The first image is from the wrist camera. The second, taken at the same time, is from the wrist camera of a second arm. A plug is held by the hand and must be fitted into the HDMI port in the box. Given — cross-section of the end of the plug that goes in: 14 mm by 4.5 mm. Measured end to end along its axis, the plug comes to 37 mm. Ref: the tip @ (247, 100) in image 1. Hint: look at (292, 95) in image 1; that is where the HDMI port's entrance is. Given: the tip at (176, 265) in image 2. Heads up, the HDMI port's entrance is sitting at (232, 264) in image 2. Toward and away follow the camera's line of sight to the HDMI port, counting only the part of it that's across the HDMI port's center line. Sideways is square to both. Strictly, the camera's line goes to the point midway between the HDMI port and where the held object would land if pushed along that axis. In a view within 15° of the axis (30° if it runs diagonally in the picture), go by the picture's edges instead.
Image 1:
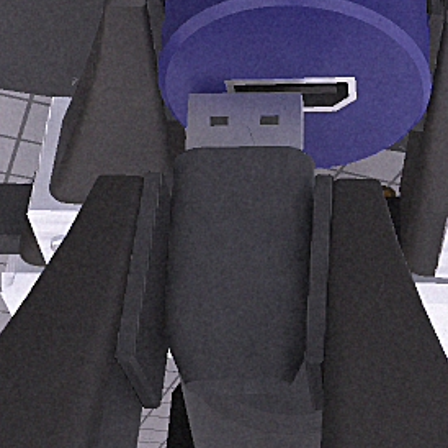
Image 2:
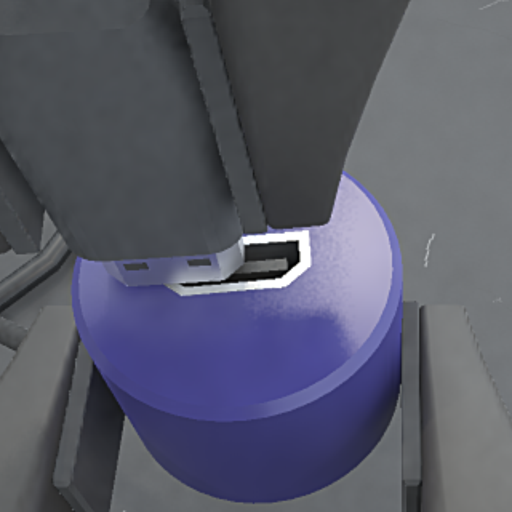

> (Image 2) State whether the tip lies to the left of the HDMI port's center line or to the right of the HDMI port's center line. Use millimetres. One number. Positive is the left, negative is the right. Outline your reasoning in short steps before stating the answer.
Tip at (176, 265), HDMI port at (232, 264)
Gap along the axis ≈ 0.7 mm
Pushed straight in, it lands at (177, 268)
Its miss has a component of 53.5 px to the left
Scale that way ≈ 9.71 px/mm
Offset = 53.5 / 9.71 = 5.5 mm
Answer: 5.5

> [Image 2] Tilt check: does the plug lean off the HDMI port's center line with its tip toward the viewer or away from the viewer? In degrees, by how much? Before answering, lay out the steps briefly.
Tip at (176, 265)
30 mm back along its center line: (94, 70)
If it were straight, that would be at (93, 39)
The difference has a component of 27.8 px toward the viewer
At about 9.71 px/mm, that's 27.8 / 9.71 = 2.9 mm
Its tail end leans asin(2.9 / 30) = 6° that way, so its tip points away from the viewer
Answer: away, 6°
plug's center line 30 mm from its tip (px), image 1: (240, 324)
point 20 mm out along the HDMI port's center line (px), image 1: (288, 231)
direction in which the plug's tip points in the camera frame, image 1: [-0.04, -0.92, 0.39]
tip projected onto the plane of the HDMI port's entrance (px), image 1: (247, 96)
